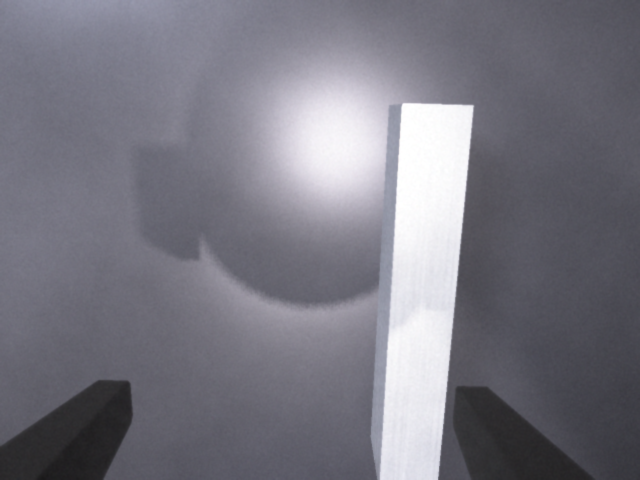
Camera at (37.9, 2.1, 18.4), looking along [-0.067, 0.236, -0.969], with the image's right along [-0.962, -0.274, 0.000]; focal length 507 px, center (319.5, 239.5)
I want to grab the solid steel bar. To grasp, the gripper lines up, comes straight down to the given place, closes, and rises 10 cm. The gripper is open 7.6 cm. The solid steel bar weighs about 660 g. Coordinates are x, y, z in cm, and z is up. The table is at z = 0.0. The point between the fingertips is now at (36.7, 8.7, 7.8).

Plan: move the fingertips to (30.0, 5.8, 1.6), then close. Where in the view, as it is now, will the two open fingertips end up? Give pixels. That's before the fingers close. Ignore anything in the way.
(397, 278) and (614, 282)

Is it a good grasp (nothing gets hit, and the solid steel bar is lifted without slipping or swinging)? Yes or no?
No

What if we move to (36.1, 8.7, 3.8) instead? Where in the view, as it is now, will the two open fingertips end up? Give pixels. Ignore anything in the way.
(195, 333) and (438, 337)

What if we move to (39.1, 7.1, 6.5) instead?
(63, 294) and (369, 299)
